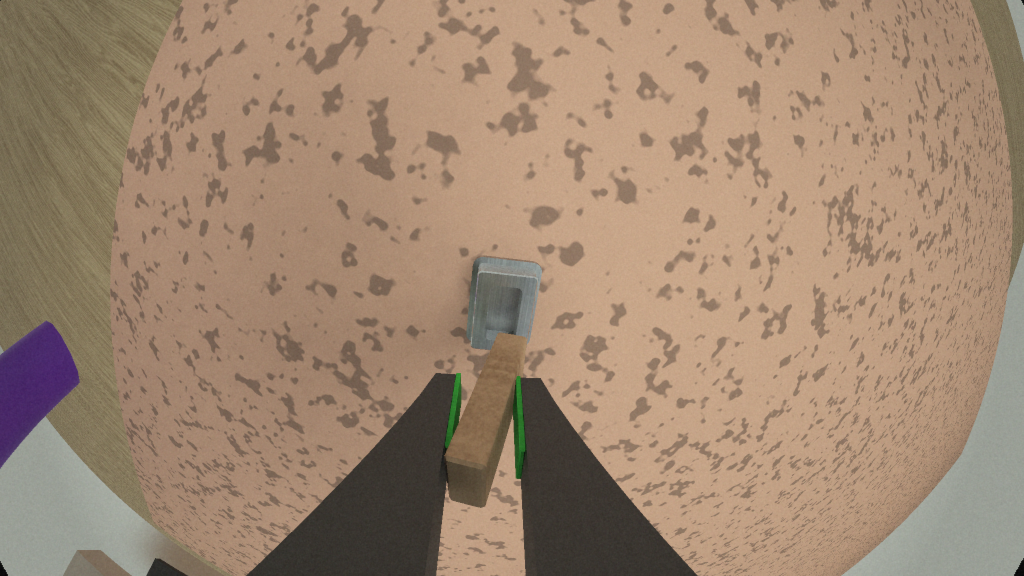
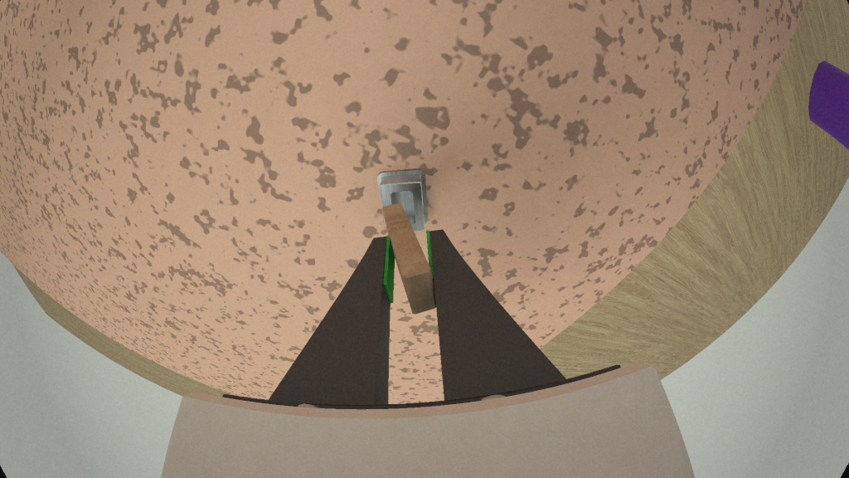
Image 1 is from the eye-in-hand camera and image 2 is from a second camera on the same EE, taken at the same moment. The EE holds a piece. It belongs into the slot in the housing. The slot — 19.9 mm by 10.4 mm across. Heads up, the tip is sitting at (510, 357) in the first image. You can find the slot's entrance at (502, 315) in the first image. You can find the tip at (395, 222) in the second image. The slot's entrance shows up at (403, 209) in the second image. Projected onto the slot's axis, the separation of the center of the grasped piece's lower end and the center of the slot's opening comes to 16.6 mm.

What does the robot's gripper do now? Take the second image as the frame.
Tilt the piece's back end 12° left and 8° to the far side, pivoting on its tip. Turn it 4° clockwise, as seen from its back end. Move the piece 3 mm right and 5 mm to the far side. Then push it straight in.
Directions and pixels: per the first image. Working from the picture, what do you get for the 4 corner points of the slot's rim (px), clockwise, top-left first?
(490, 285), (523, 288), (514, 342), (484, 339)
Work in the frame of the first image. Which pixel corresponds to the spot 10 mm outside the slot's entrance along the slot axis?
(503, 330)
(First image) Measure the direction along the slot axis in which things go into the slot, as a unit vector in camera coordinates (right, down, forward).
[-0.03, -0.37, 0.93]
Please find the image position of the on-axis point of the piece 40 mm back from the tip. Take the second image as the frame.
(418, 284)
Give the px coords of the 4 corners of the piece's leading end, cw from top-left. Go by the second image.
(383, 207), (399, 203), (406, 235), (391, 239)
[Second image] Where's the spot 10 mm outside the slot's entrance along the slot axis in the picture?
(403, 221)
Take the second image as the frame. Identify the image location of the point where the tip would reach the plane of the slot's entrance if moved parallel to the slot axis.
(396, 200)
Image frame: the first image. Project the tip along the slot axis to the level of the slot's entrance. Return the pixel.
(509, 329)
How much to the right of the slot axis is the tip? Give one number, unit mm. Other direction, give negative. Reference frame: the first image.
2
